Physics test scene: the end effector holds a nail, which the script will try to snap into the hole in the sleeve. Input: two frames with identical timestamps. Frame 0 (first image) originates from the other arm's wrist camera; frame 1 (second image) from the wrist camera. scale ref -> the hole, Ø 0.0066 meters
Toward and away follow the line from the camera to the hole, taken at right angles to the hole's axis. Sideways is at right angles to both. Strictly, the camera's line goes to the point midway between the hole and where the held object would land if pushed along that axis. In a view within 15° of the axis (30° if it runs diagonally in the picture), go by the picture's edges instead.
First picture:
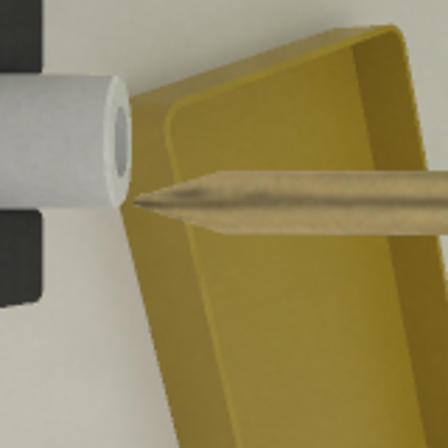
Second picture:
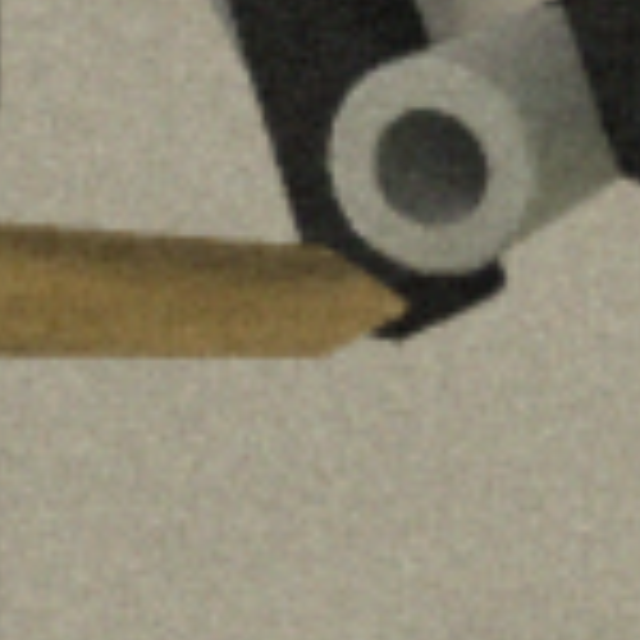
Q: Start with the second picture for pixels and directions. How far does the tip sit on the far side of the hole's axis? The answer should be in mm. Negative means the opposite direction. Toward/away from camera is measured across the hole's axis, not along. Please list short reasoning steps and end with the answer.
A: The second picture: tip at (399, 306), hole at (430, 168)
The first picture: tip at (135, 201), hole at (121, 141)
Let g be the gap along the axis, d the offset away from the second picture's camera, and s the offset downward in the second picture
s ≈ 5.6 mm
In the second picture it looks 5.1 mm out along the axis: 0.43 g + 0.9 d - 0.04 s = 5.1
In the first picture it looks 1.3 mm out along the axis: 0.99 g + 0.17 s = 1.3
Solving: g = 0.4 mm, d = 5.7 mm
Answer: +5.7

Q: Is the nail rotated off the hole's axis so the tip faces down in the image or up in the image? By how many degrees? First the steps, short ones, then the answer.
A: Tip at (399, 306)
30 mm back along its center line: (44, 291)
If it were straight, that would be at (132, 472)
The difference has a component of 201.7 px up in the image
At about 22.94 px/mm, that's 201.7 / 22.94 = 8.8 mm
Its tail end leans asin(8.8 / 30) = 17° that way, so its tip points down in the image
Answer: 17° down
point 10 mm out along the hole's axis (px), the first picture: (235, 142)
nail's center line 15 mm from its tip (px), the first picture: (288, 202)
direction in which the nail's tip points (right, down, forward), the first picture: [-0.99, 0.00, 0.15]
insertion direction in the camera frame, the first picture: [-0.99, 0.00, -0.14]
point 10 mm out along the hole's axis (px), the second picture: (354, 207)
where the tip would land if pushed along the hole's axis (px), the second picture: (401, 304)
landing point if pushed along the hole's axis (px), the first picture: (132, 201)

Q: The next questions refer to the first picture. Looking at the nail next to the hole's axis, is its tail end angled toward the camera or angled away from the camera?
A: toward

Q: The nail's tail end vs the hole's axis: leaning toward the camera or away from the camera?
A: toward
